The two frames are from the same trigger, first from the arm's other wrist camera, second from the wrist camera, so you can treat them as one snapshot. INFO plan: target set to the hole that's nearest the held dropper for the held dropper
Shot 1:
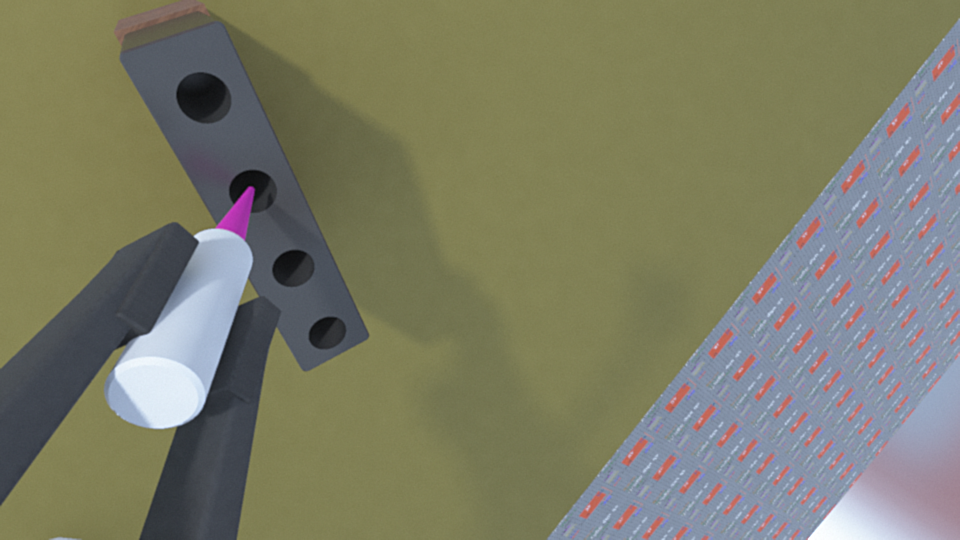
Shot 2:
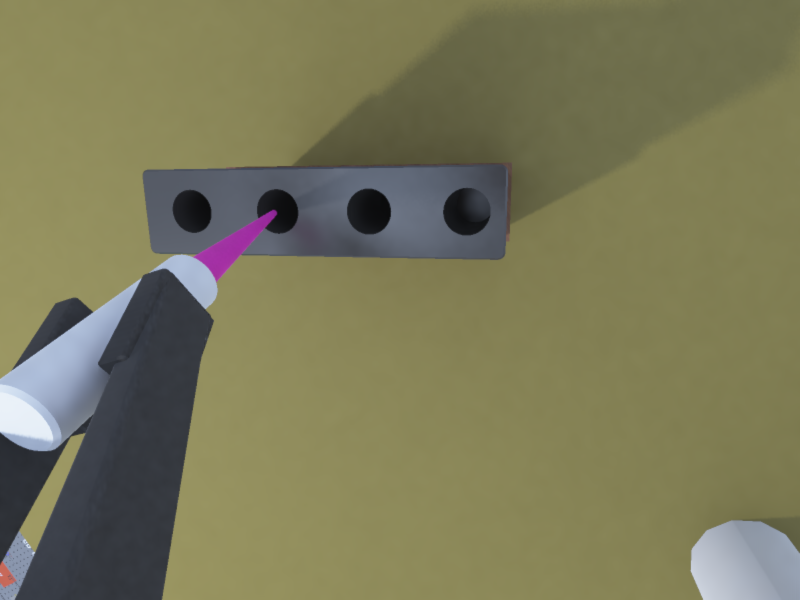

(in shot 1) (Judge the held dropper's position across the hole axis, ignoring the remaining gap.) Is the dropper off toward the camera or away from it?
toward
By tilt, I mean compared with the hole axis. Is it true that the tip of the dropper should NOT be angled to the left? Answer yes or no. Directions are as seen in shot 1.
no
